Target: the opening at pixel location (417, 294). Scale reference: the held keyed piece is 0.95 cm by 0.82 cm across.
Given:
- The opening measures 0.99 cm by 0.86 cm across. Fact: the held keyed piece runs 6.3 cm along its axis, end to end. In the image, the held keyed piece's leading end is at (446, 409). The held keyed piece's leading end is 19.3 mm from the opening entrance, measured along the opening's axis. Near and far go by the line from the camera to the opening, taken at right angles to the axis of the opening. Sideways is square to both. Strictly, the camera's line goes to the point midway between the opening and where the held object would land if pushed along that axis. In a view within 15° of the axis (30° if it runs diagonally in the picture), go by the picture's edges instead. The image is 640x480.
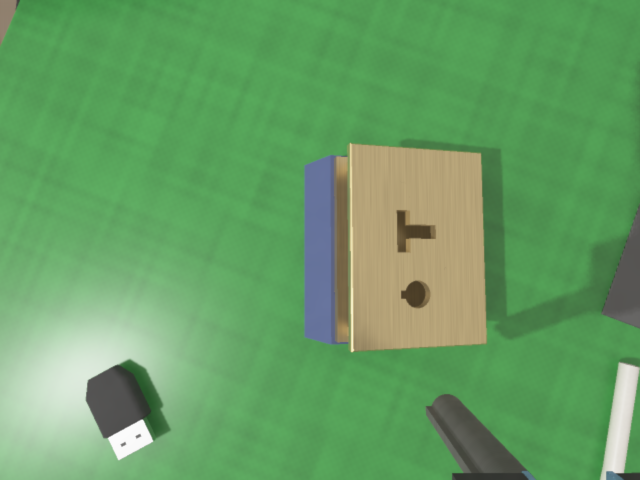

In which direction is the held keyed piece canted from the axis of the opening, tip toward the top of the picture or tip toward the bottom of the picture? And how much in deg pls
Up, 5.7 degrees
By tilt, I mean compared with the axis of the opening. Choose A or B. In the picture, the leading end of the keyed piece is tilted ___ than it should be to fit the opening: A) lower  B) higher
B
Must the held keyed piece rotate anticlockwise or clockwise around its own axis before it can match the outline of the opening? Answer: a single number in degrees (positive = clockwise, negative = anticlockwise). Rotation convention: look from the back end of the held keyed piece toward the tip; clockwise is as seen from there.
+0.1
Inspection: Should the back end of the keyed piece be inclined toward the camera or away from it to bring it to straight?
The back end should be inclined 13.4° away from the camera.
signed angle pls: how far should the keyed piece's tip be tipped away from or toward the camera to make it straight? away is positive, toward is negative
-13.4°
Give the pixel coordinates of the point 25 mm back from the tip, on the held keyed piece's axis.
(487, 459)
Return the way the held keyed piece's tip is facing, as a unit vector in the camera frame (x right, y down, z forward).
[0.02, 0.06, 1.00]
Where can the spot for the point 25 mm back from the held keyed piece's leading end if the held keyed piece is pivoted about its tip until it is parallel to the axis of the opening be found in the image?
(518, 457)
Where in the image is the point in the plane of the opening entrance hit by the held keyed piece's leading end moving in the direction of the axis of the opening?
(411, 386)
